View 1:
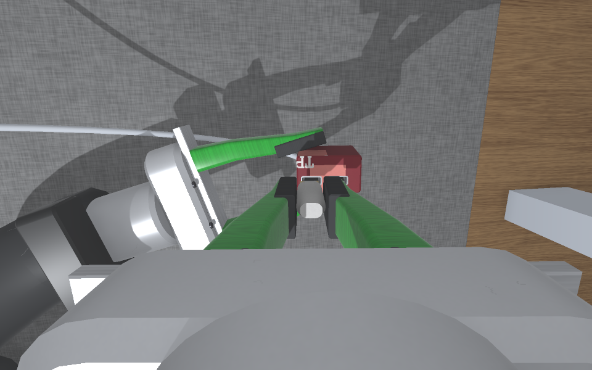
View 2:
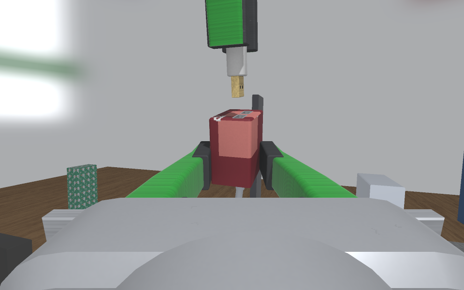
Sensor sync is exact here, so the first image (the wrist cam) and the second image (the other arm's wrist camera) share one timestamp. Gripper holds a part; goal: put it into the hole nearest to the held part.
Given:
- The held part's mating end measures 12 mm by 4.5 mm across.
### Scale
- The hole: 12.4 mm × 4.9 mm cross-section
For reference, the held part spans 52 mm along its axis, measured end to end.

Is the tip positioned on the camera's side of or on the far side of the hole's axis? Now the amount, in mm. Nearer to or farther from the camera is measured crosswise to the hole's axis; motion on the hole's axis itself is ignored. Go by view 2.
1.2 mm to the camera's side
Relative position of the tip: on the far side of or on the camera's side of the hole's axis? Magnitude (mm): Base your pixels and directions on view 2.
1.2 mm to the camera's side
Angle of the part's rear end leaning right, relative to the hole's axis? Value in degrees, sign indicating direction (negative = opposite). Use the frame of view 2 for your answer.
-1.6
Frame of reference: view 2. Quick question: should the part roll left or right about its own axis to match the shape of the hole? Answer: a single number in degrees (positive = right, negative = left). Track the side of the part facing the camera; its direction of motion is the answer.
0.0
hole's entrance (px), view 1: (311, 180)
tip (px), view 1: (309, 184)
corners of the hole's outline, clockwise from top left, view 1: (302, 177), (320, 177), (320, 184), (302, 184)
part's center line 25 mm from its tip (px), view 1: (310, 195)
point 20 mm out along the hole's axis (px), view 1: (311, 189)
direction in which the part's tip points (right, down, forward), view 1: [0.02, -0.25, 0.97]
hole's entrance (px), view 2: (240, 116)
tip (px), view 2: (238, 97)
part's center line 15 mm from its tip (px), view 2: (237, 70)
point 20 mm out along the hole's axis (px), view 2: (240, 82)
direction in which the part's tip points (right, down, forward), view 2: [0.04, 0.97, 0.24]
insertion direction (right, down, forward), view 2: [0.01, 0.96, 0.27]
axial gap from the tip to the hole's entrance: 11.8 mm
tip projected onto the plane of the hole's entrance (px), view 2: (238, 116)
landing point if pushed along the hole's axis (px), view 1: (309, 179)
